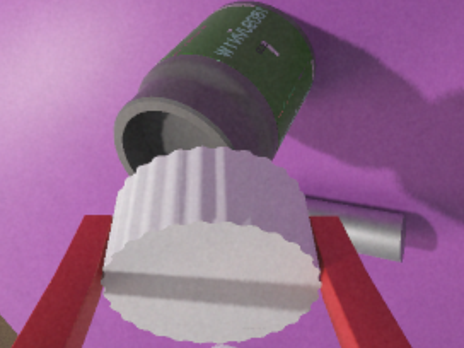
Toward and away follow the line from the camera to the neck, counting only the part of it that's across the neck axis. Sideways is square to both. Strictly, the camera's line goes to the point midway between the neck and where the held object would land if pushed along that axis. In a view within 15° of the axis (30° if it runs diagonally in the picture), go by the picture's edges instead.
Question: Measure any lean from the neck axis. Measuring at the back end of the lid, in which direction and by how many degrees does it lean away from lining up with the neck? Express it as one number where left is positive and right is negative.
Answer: -24°

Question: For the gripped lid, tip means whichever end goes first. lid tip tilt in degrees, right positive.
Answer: -24

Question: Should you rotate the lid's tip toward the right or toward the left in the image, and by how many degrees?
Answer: Toward the right, 24°

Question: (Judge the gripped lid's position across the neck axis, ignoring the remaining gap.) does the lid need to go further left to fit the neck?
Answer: yes

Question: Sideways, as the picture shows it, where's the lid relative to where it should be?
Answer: Too far right
